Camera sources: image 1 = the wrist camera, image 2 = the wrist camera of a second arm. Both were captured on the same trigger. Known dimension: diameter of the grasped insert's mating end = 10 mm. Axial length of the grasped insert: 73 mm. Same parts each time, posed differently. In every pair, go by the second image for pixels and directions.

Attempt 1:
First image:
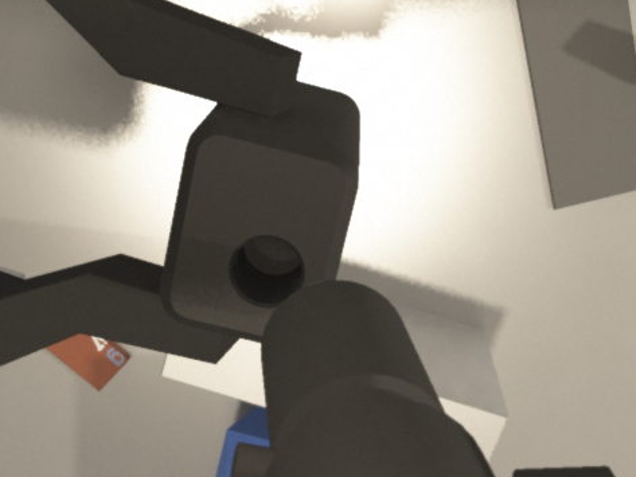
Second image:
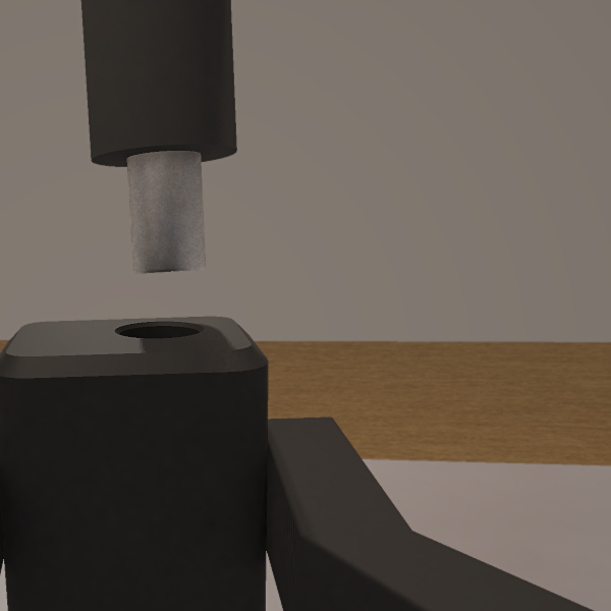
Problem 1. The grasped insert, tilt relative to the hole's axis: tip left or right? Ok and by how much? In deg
Right, 2°
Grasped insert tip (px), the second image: [169, 271]
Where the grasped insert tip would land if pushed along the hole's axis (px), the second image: [170, 316]

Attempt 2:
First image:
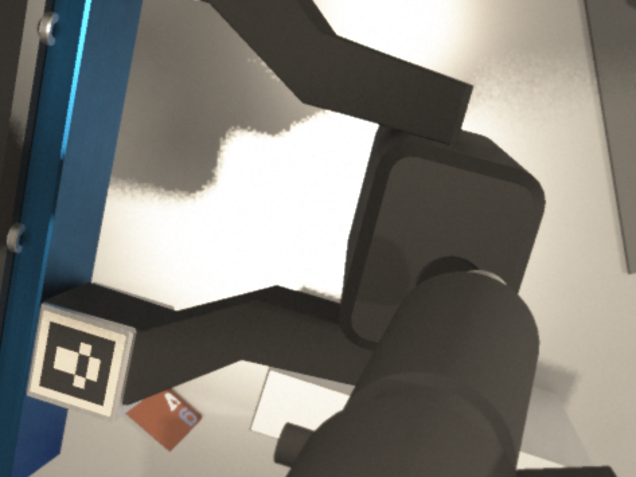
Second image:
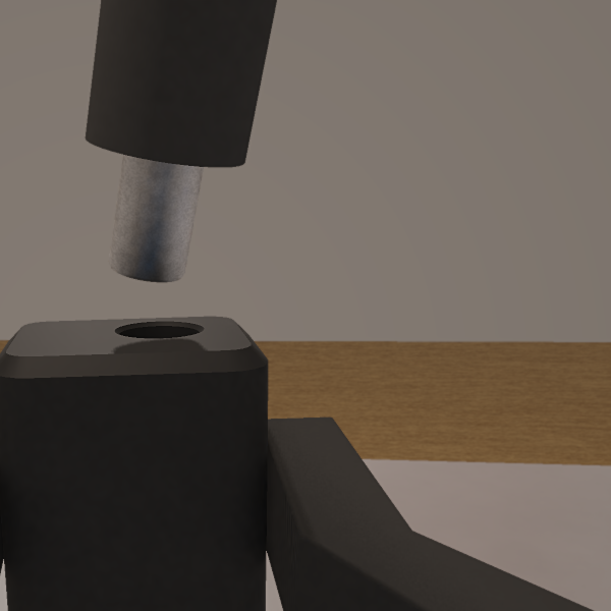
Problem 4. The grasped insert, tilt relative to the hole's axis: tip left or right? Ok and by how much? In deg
Left, 10°
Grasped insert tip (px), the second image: [146, 270]
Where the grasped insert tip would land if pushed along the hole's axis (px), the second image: [147, 324]

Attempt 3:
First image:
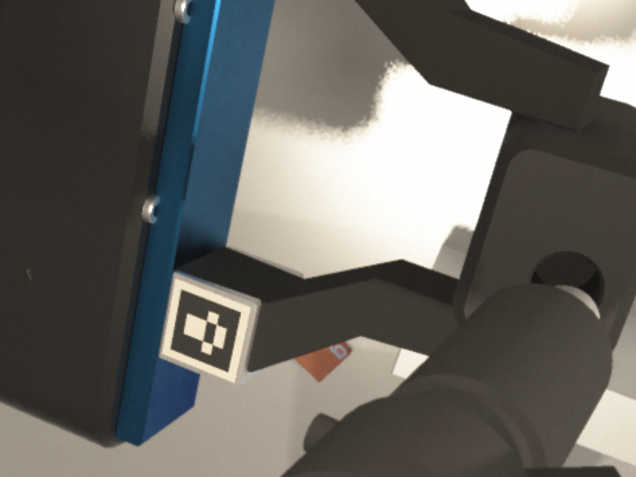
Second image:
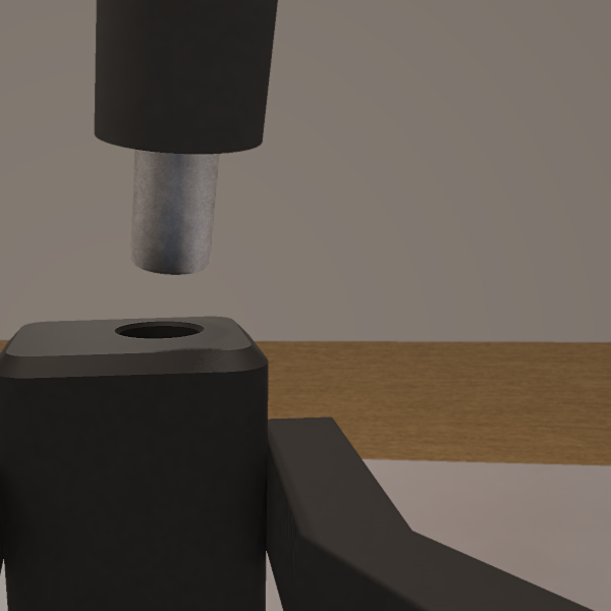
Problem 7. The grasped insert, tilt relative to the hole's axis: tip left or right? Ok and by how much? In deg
Left, 4°
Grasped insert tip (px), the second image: [170, 261]
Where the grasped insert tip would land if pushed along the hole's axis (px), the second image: [171, 328]

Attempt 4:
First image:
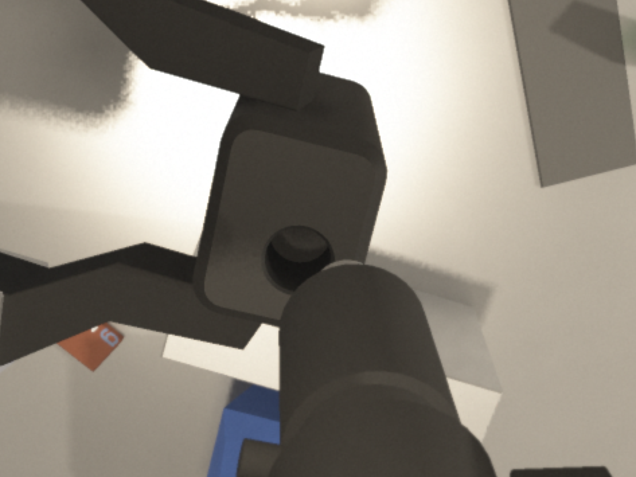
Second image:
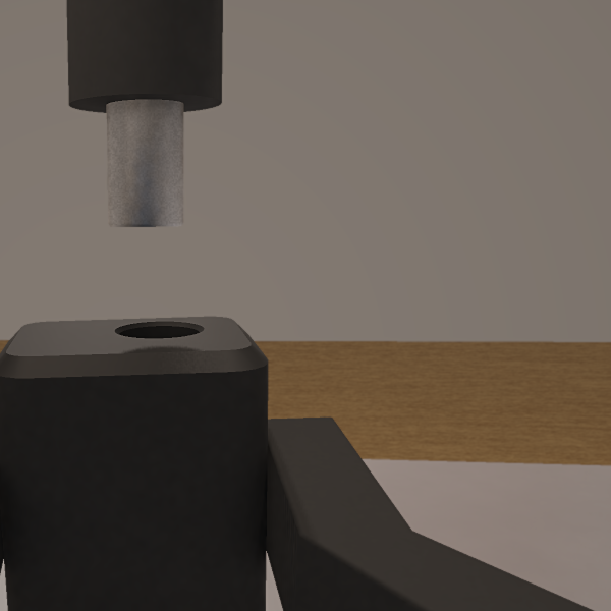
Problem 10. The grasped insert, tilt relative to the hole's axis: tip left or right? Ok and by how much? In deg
Left, 1°
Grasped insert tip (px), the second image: [145, 226]
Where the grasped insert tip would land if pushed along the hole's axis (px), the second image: [148, 319]

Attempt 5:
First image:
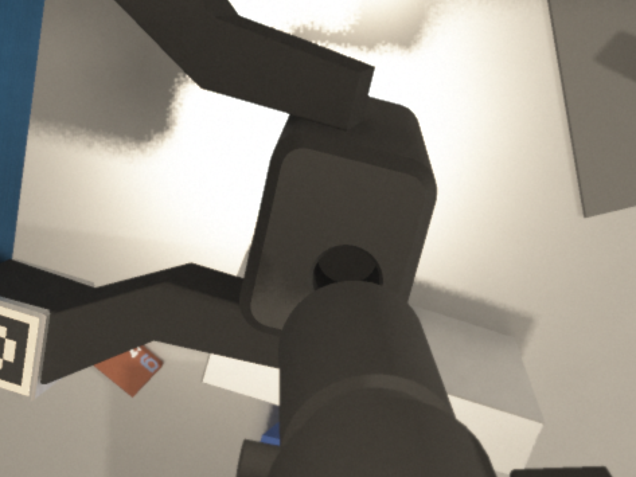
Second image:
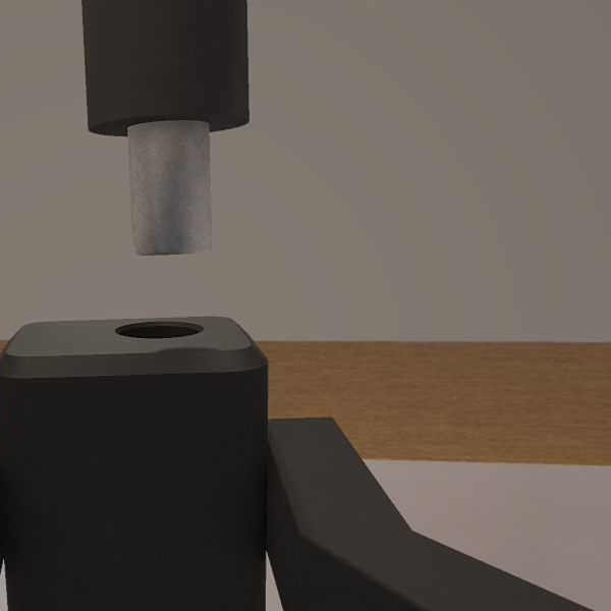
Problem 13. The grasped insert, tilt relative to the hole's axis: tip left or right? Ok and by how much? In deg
Right, 1°
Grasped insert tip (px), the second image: [172, 253]
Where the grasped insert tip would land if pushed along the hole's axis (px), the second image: [174, 328]

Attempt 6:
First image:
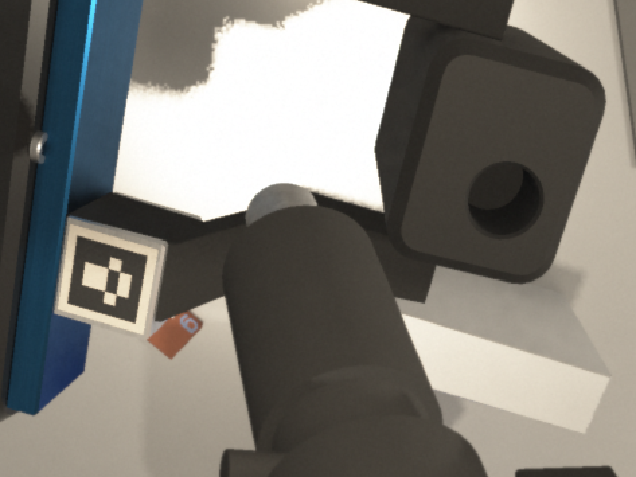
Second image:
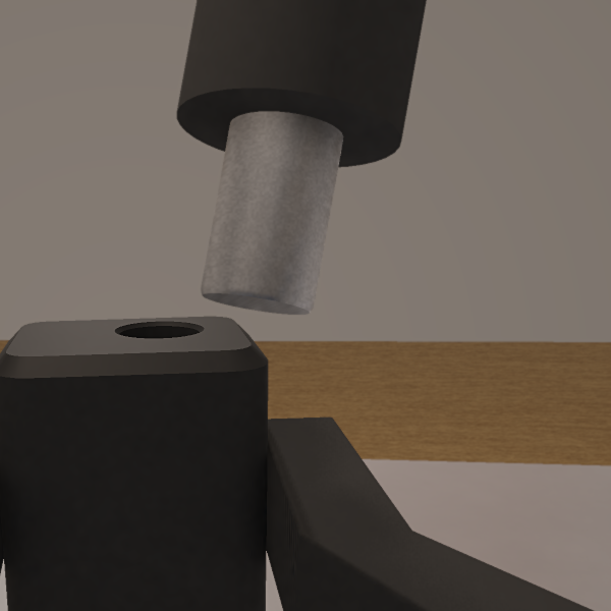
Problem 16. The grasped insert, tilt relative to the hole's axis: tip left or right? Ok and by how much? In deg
Left, 11°
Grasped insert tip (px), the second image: [255, 304]
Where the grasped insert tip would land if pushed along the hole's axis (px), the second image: [254, 391]
